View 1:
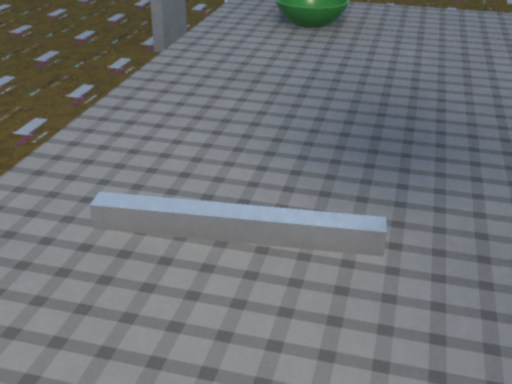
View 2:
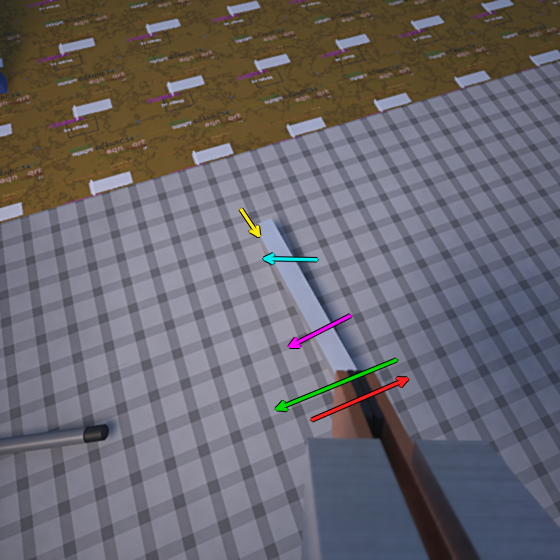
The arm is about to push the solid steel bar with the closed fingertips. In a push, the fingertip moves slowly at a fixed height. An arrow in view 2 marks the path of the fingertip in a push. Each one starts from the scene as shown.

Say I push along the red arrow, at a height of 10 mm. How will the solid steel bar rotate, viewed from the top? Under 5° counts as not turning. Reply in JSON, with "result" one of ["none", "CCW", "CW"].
{"result": "CCW"}

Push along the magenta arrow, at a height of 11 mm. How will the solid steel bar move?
It slides, and turns clockwise by about 30° (seen from above).

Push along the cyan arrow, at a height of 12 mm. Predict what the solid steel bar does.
It slides, and turns counterclockwise by about 20° (seen from above).
